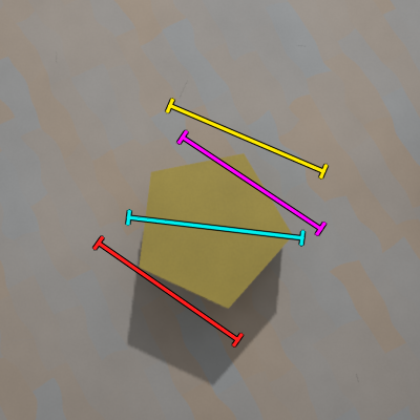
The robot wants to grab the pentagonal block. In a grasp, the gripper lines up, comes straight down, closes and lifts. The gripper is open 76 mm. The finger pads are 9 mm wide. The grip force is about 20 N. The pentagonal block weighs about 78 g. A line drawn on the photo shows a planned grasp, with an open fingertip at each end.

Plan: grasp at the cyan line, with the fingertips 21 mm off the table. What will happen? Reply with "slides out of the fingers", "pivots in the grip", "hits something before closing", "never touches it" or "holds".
holds
